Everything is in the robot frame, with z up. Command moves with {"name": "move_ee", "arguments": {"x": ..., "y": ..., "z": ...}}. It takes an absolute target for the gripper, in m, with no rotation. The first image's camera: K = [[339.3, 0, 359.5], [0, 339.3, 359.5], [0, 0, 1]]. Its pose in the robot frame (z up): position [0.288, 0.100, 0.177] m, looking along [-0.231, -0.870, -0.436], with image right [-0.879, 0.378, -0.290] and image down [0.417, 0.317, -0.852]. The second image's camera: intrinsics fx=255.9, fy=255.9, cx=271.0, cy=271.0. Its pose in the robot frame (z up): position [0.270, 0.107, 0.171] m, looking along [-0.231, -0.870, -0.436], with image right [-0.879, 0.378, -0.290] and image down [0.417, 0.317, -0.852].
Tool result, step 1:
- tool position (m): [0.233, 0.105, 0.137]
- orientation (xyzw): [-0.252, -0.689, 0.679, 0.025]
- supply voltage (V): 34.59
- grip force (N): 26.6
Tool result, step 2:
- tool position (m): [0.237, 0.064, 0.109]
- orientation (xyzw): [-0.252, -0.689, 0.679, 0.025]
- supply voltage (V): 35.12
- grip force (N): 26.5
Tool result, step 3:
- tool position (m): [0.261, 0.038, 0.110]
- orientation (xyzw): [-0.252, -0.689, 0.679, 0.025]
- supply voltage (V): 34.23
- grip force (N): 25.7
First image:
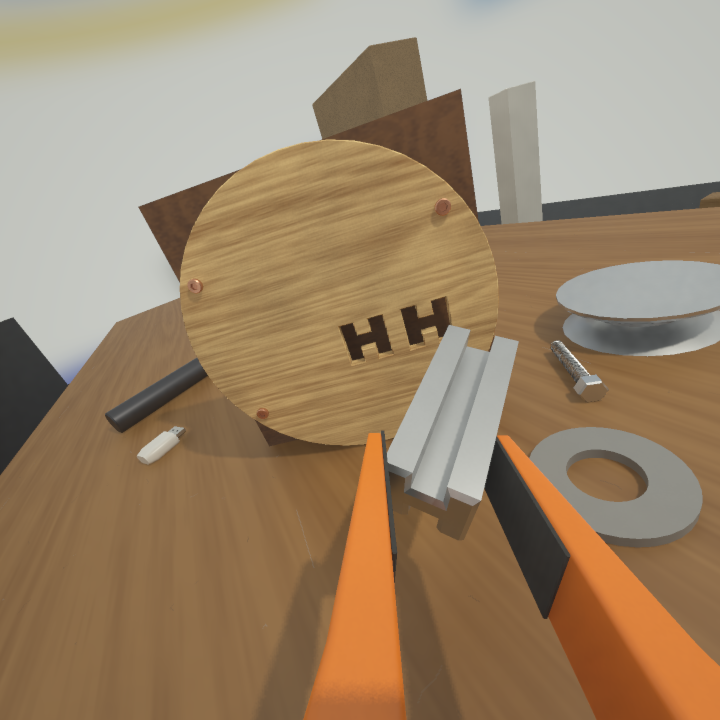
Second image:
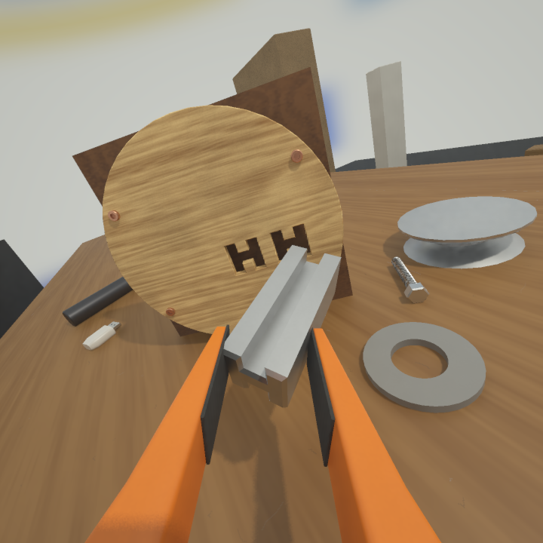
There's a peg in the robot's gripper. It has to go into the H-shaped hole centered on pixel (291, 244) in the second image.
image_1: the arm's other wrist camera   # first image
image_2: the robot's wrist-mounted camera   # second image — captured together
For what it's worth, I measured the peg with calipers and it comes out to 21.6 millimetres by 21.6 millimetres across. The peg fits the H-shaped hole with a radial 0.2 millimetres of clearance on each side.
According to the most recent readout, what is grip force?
25.7 N

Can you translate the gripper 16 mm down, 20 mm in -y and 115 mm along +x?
{"name": "move_ee", "arguments": {"x": 0.376, "y": 0.018, "z": 0.094}}

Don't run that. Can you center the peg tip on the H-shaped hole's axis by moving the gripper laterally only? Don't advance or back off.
{"name": "move_ee", "arguments": {"x": 0.270, "y": 0.034, "z": 0.104}}
